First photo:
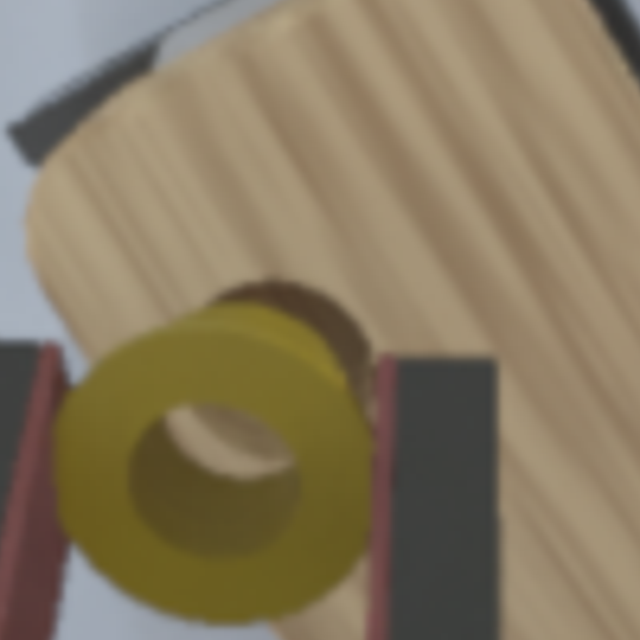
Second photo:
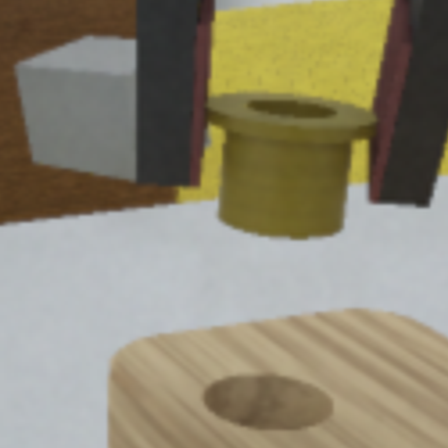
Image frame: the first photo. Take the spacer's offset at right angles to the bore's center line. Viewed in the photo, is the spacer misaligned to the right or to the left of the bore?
Left

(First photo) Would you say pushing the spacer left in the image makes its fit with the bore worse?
Yes

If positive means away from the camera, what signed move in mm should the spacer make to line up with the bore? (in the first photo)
+5.8 mm

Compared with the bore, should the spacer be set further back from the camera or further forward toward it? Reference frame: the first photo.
Further back
